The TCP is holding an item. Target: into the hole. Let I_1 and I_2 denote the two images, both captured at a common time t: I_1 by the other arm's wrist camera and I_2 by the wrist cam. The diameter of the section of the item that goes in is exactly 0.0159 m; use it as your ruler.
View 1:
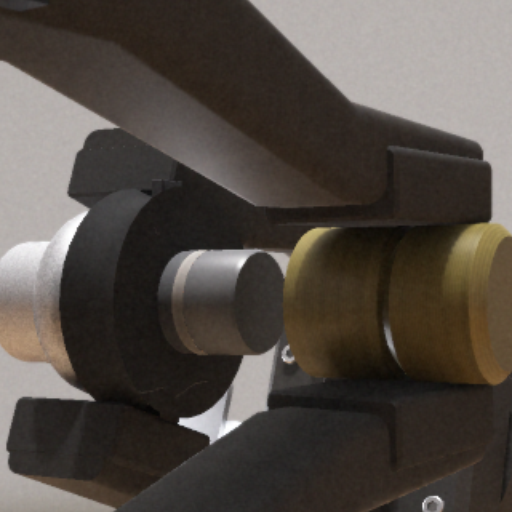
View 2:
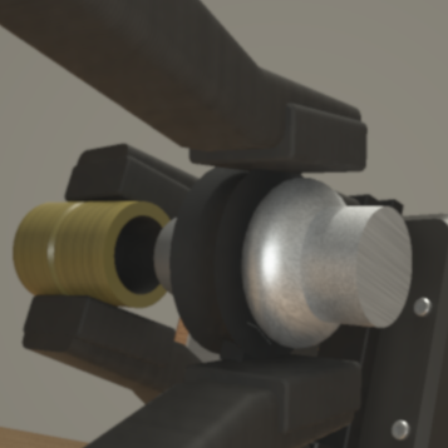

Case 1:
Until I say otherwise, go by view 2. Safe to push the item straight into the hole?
Yes. It's lined up and straight, so slide it straight in.
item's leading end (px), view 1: (262, 302)
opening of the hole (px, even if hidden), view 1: (321, 302)
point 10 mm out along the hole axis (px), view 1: (262, 302)
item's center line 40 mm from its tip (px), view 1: (54, 302)
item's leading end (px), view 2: (180, 256)
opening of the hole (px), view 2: (142, 255)
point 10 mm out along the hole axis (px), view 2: (180, 256)
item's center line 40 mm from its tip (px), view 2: (361, 265)
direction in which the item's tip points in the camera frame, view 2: [-0.82, -0.03, 0.57]
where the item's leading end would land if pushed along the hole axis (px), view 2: (142, 255)
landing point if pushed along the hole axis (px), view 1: (321, 302)
